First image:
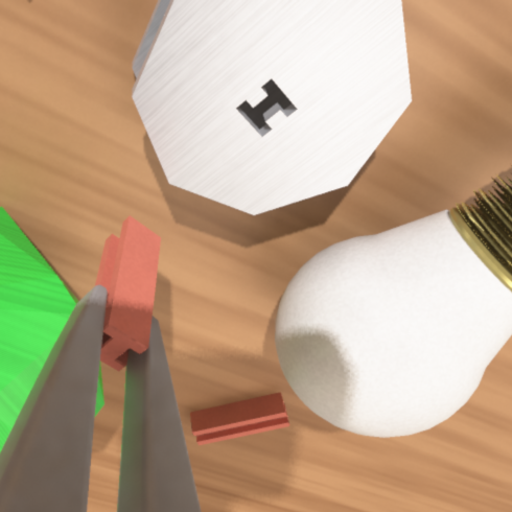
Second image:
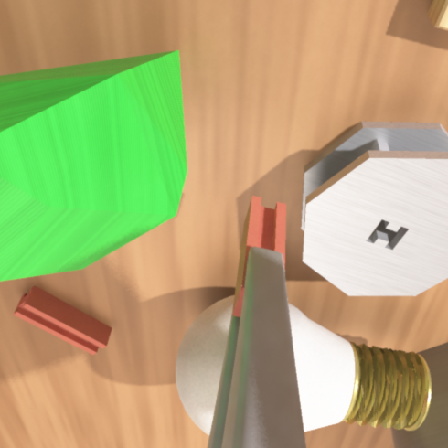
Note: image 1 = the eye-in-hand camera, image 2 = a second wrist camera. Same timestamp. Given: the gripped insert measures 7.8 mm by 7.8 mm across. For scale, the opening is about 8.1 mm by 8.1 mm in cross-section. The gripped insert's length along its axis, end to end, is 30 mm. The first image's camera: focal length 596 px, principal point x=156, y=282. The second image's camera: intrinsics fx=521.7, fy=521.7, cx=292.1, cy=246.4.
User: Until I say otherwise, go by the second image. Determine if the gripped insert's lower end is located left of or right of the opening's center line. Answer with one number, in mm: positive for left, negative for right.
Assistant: 28.7

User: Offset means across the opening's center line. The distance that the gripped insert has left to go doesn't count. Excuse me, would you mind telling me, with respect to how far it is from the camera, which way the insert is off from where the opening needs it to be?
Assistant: Too near the camera

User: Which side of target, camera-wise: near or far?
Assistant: Near.

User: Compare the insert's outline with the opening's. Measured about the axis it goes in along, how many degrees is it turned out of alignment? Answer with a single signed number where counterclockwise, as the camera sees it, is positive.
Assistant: +7 degrees

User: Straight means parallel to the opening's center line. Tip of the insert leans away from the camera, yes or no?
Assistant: Yes

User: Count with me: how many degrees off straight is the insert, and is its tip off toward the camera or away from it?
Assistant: 6 degrees, away from the camera.
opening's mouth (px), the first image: x=266, y=108
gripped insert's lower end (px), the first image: x=133, y=238
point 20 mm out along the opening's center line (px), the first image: x=287, y=165
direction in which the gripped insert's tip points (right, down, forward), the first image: [0.07, -0.64, 0.76]
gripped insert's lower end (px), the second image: x=264, y=213
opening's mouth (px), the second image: x=387, y=235
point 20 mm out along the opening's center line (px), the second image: x=400, y=293
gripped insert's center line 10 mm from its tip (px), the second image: x=262, y=239
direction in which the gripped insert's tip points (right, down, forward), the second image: [0.00, -0.61, 0.79]
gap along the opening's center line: 7.7 mm
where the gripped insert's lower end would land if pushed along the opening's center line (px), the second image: x=265, y=192
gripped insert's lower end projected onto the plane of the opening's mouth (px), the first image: x=133, y=215

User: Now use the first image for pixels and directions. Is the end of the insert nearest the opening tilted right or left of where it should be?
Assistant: right

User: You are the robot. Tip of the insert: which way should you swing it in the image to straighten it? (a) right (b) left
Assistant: b
